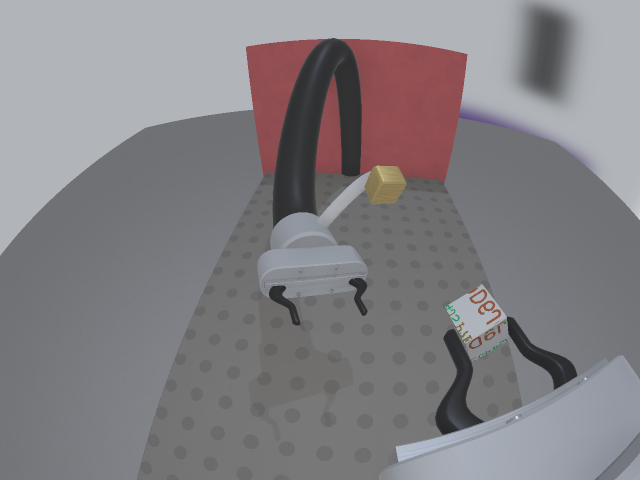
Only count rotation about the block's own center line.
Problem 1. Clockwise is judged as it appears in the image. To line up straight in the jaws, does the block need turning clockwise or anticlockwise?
Clockwise
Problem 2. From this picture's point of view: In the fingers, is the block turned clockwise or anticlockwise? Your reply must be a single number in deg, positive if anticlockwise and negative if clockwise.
31.0
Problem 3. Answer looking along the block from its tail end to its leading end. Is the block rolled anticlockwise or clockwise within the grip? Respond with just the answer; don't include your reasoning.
Anticlockwise
